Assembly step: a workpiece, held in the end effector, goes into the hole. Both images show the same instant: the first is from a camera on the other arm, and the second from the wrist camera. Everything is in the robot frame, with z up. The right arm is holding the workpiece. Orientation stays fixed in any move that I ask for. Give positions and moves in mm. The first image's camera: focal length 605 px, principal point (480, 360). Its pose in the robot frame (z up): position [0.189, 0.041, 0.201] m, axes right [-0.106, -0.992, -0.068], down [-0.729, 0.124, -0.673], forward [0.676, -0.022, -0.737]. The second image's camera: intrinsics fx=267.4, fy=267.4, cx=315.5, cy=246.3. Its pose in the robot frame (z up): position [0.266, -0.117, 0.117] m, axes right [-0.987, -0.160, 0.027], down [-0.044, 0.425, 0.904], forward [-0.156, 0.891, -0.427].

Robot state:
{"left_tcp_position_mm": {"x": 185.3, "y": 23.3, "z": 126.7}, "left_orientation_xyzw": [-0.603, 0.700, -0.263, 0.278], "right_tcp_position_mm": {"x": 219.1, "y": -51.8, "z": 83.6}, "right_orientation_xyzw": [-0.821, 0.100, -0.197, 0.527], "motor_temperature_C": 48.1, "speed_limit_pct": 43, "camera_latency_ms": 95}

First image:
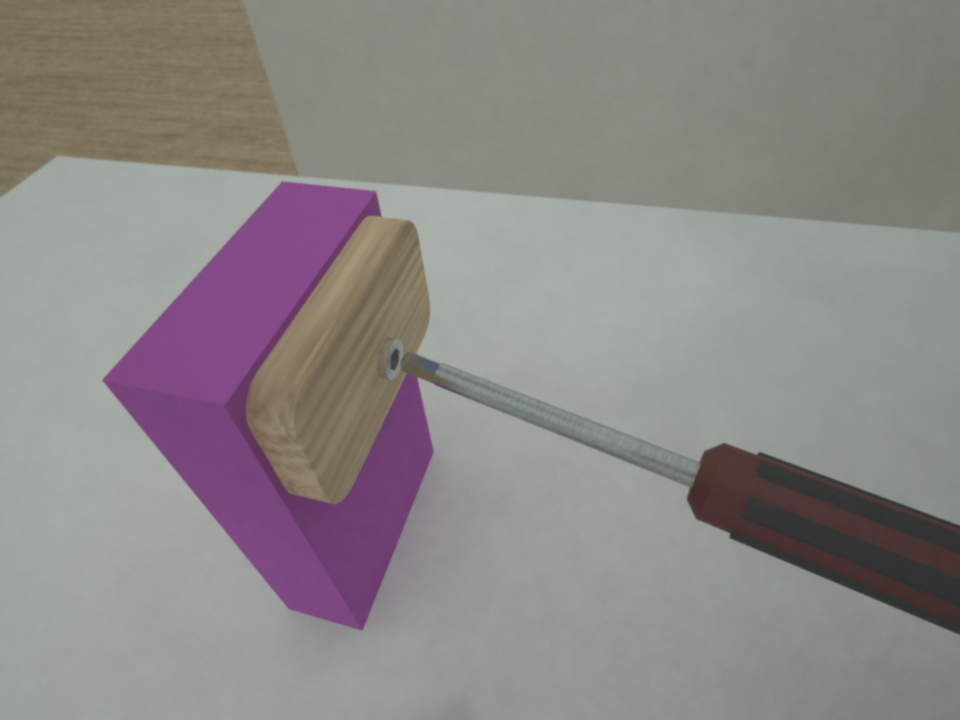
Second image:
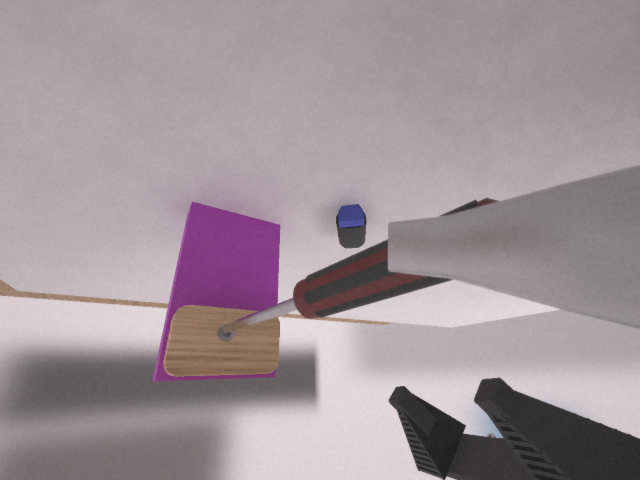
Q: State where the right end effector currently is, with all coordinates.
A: {"x": 219.1, "y": -51.8, "z": 83.6}
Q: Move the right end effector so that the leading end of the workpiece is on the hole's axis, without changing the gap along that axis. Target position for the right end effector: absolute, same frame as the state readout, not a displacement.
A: {"x": 217.9, "y": -51.3, "z": 85.0}
